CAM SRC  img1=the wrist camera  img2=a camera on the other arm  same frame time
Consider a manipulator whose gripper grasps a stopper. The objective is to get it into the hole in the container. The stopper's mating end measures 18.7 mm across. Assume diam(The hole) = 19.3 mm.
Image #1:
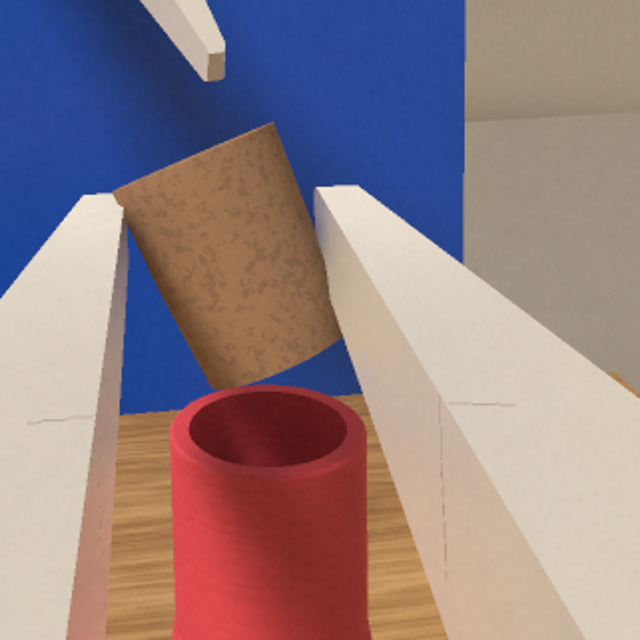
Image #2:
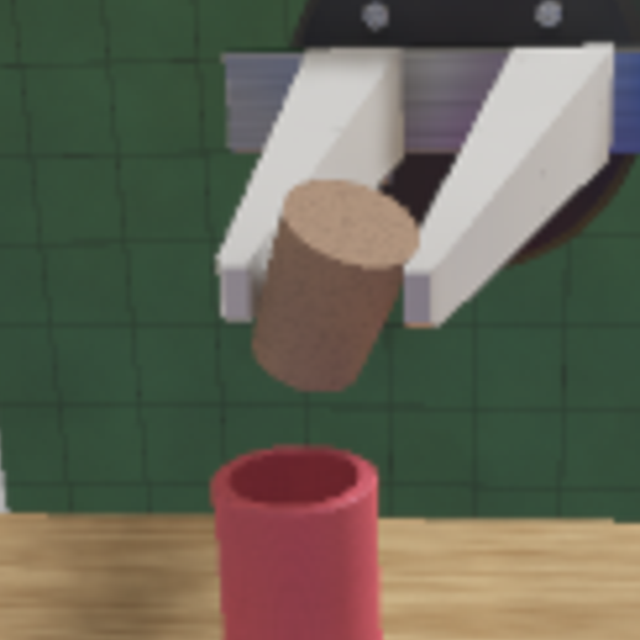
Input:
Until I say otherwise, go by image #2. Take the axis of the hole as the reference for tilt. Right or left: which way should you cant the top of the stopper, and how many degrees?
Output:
Left, 17 degrees
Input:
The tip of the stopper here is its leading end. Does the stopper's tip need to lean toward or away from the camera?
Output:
It needs to lean toward the camera.
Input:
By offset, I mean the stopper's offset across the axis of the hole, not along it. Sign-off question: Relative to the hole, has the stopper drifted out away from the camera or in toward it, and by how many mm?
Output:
Out away from the camera, 11.5 mm
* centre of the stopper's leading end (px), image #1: (278,355)
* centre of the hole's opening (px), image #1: (267,426)
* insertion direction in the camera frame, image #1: [0.03, 0.99, 0.15]
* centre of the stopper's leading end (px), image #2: (306,355)
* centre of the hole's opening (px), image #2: (294,477)
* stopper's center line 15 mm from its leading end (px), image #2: (334,273)
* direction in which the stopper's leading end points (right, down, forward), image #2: [-0.24, 0.67, 0.70]
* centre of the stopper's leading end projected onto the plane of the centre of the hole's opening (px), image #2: (310,445)
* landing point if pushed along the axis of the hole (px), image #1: (280,476)
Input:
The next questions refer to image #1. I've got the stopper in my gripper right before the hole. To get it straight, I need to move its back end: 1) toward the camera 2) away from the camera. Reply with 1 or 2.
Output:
1
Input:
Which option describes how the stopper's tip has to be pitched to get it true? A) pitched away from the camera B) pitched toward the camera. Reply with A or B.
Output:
A
